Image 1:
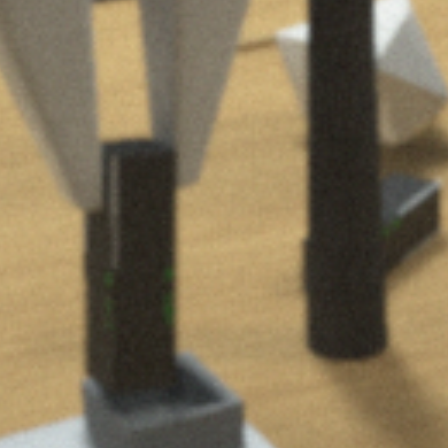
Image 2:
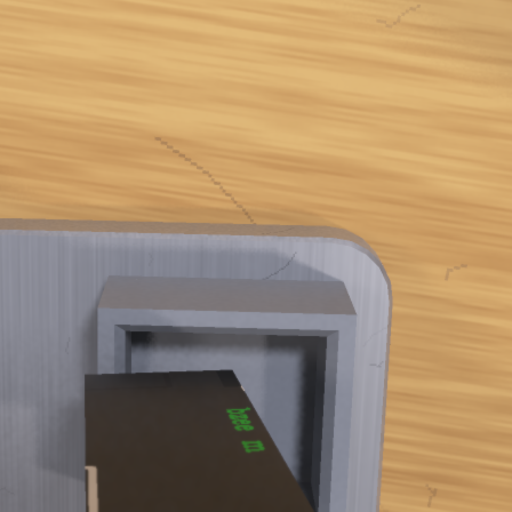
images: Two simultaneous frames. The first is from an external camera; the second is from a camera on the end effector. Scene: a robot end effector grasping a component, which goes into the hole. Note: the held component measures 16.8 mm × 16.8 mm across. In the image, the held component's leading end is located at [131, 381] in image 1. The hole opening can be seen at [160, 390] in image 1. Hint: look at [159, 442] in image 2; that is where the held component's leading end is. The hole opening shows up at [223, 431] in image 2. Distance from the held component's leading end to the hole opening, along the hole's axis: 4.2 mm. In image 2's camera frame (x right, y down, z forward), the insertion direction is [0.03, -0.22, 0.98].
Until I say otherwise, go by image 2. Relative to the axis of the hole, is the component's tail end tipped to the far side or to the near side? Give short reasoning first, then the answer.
Tip at [159, 442]
10 mm back along its center line: [166, 472]
If it were straight, that would be at [154, 484]
The difference has a component of 12.0 px to the near side
At about 8.73 px/mm, that's 12.0 / 8.73 = 1.4 mm
Its tail end leans asin(1.4 / 10) = 8° that way, so its tip points to the far side
Final answer: near side
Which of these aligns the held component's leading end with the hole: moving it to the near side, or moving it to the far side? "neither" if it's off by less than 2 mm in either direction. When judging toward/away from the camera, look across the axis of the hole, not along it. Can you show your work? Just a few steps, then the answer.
Image 2: tip at [159, 442], hole at [223, 431]
Image 1: tip at [131, 381], hole at [160, 390]
Let g be the gap along the axis, d the offset away from image 2's camera, and s the offset to the right in image 2
s ≈ -7.4 mm
In image 2 it looks 1.2 mm out along the axis: 0.42 g + 0.91 d + 0.06 s = 1.2
In image 1 it looks 2.5 mm out along the axis: 0.88 g - 0.45 d + 0.18 s = 2.5
Solving: g = 4.3 mm, d = -0.2 mm
Final answer: neither
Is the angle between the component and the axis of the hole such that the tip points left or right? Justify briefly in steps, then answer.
Tip at [159, 442]
10 mm back along its center line: [166, 472]
If it were straight, that would be at [154, 484]
The difference has a component of 11.1 px right
At about 9.51 px/mm, that's 11.1 / 9.51 = 1.2 mm
Its tail end leans asin(1.2 / 10) = 7° that way, so its tip points left
Final answer: left
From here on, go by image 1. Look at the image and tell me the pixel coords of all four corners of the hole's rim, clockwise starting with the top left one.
[96, 382], [183, 358], [225, 398], [136, 423]
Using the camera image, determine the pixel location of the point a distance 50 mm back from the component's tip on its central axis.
[129, 178]
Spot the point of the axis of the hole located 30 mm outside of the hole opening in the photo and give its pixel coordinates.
[152, 278]
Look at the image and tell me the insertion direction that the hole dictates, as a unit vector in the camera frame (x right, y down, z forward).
[0.08, 0.91, 0.41]
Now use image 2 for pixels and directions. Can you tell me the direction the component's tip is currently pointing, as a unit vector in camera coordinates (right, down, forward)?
[-0.09, -0.09, 0.99]
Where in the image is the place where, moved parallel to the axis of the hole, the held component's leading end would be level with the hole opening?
[161, 427]
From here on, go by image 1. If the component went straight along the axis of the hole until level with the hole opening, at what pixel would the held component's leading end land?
[132, 397]
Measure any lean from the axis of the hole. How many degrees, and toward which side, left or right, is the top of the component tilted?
3 degrees, right
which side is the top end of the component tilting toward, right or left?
right
